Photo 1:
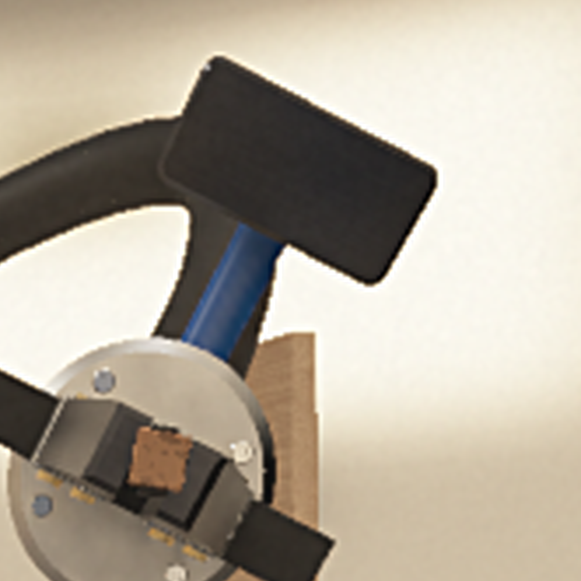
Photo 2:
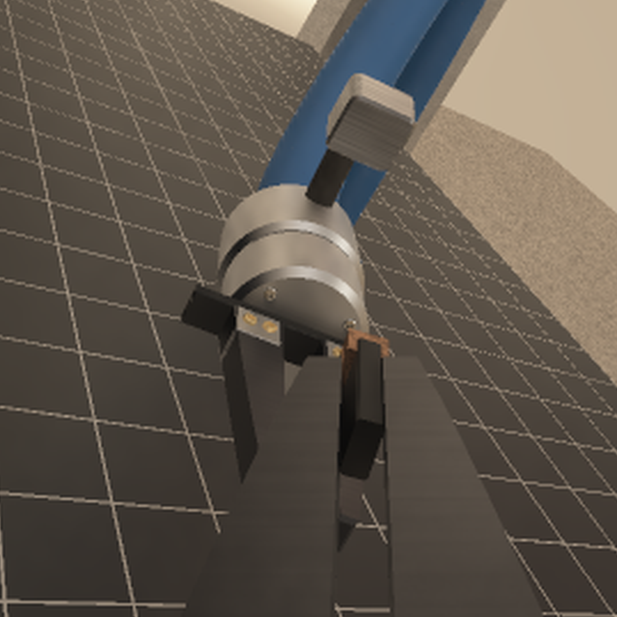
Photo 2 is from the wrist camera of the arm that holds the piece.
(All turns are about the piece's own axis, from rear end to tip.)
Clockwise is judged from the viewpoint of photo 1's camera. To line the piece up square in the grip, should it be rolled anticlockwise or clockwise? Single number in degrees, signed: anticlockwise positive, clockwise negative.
-17
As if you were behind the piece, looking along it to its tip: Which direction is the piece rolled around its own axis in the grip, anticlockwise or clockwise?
clockwise
